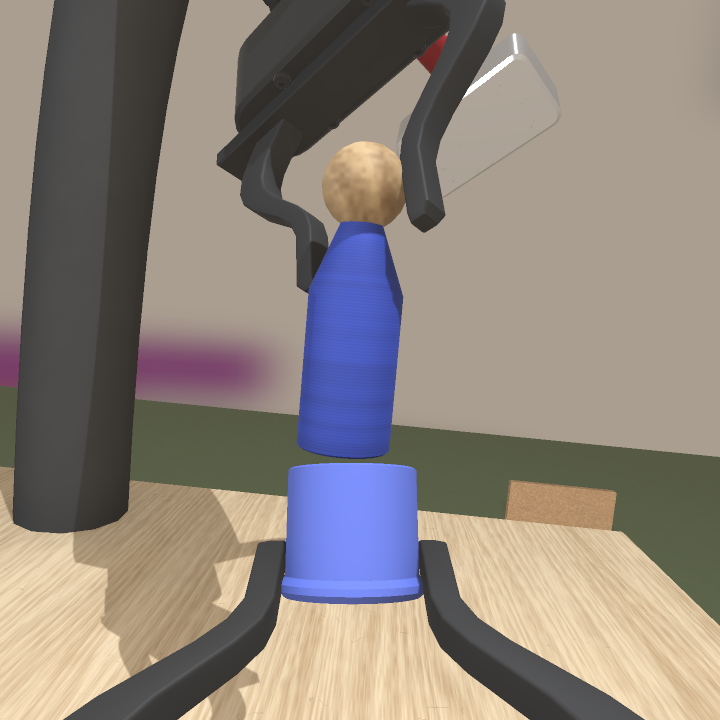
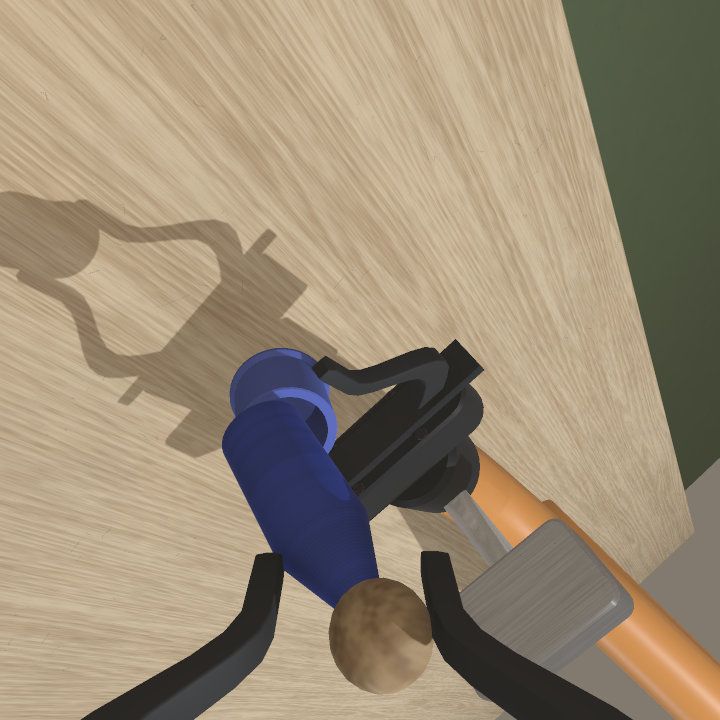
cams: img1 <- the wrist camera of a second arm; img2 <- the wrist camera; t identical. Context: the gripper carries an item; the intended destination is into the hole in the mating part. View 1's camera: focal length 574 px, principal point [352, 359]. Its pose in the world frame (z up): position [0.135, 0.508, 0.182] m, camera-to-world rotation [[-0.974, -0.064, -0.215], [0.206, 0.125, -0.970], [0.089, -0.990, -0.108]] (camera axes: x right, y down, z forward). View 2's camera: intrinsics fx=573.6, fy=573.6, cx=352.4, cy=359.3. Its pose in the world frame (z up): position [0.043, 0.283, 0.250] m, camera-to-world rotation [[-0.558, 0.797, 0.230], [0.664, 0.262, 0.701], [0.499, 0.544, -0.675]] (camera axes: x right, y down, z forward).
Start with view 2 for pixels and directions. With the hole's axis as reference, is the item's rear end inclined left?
no

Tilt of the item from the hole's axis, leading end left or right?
left

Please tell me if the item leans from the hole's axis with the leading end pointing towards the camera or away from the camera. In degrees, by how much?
14° towards

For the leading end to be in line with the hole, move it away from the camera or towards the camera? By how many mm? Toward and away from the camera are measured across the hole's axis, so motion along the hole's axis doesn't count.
5 mm away

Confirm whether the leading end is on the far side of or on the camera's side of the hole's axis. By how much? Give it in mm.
5 mm to the camera's side

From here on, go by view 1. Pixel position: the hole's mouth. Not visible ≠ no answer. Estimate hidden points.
[352, 469]

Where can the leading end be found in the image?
[342, 447]

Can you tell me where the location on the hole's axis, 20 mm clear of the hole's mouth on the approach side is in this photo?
[352, 382]

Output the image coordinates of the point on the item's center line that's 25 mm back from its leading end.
[351, 342]

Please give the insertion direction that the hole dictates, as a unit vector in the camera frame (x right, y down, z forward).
[0.00, 0.96, -0.28]

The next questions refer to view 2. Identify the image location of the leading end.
[262, 433]

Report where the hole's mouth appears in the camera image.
[287, 433]

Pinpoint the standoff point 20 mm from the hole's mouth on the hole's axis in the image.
[295, 474]

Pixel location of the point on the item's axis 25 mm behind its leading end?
[301, 500]

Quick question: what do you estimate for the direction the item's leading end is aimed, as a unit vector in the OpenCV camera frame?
[-0.48, -0.53, 0.70]

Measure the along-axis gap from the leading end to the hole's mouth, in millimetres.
6

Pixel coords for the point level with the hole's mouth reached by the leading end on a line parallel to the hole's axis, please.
[260, 422]

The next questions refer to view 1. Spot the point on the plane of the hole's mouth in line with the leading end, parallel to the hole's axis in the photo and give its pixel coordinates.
[342, 472]
